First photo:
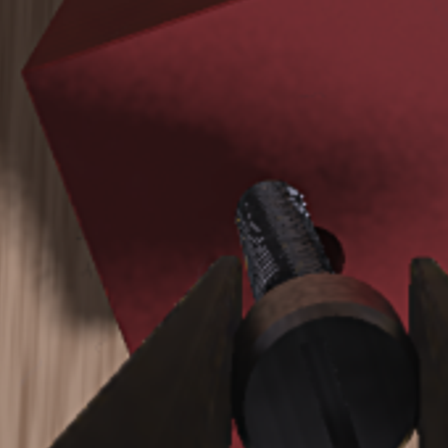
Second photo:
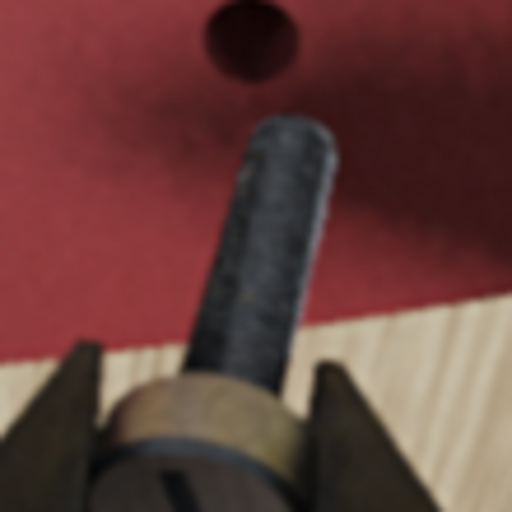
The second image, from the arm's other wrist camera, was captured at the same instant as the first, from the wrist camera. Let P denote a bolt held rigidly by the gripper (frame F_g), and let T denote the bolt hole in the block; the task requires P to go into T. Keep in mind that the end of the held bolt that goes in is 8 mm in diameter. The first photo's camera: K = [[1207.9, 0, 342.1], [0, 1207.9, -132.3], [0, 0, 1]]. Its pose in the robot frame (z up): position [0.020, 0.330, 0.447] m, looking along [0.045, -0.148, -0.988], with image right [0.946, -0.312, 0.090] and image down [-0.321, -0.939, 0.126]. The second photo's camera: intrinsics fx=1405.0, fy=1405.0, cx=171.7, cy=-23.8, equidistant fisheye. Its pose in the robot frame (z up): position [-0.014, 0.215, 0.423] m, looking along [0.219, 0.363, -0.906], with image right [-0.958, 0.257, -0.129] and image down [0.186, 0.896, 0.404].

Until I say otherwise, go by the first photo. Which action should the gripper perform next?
Swing the bolt's tail end 5° left and 4° farther from the camera, pivoting on its tip. Move the bolt 3.8 mm right and 8.4 mm farther from the camera. Then slide it straight in.

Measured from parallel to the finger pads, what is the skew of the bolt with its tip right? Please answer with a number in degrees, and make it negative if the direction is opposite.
-9
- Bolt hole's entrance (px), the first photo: [308, 260]
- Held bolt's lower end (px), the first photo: [269, 212]
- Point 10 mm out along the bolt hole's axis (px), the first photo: [313, 301]
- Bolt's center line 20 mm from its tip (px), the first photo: [292, 282]
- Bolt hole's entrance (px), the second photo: [251, 40]
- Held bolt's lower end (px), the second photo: [291, 150]
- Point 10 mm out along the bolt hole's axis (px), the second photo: [241, 94]
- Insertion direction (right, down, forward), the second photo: [0.13, -0.40, 0.91]
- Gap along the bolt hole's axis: 4.6 mm
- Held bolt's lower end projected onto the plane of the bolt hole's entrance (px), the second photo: [294, 124]
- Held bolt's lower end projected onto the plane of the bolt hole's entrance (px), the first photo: [268, 196]
